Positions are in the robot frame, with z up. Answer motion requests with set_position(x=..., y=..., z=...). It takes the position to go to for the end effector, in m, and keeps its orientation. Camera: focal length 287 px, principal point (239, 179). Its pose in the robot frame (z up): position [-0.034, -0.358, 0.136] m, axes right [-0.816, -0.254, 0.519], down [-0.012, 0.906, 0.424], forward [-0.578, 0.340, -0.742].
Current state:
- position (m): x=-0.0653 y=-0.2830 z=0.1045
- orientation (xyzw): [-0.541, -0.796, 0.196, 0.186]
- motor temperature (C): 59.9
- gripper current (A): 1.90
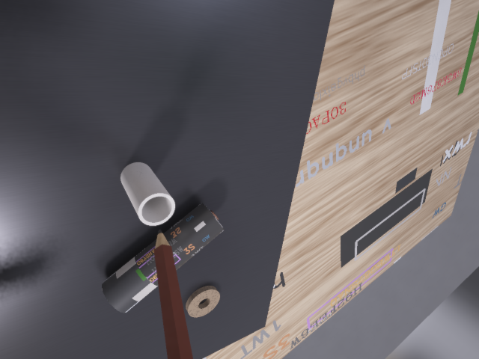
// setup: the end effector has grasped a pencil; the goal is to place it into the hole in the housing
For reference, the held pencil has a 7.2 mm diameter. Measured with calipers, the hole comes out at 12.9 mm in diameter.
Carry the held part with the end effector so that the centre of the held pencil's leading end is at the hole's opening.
set_position(x=-0.0672, y=-0.2860, z=0.0937)
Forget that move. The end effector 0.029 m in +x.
set_position(x=-0.0363, y=-0.2830, z=0.1045)
